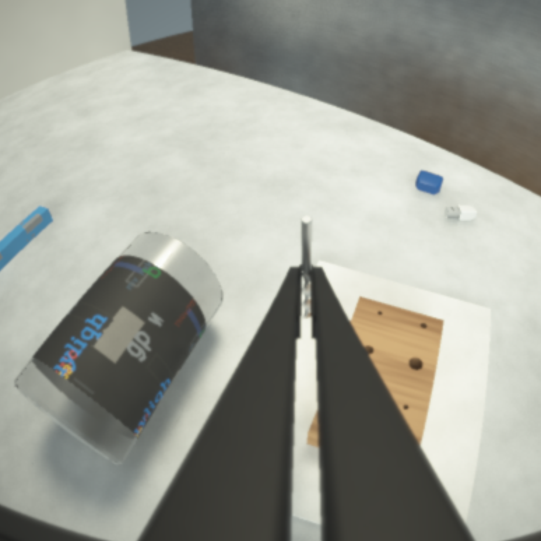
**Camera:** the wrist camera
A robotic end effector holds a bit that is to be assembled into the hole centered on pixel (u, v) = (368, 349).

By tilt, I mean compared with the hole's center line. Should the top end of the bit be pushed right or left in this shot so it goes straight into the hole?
Right.
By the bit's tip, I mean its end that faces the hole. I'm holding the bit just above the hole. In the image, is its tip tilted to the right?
Yes
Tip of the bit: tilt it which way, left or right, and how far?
2° to the left
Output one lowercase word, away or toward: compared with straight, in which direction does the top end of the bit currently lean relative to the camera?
toward
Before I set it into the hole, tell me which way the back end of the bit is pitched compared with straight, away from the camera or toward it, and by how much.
Toward the camera by 2°
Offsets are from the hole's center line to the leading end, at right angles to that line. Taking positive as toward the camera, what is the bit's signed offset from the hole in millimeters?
+6.9 mm
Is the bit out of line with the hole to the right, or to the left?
left
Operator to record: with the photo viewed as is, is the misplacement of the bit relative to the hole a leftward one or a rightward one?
Leftward
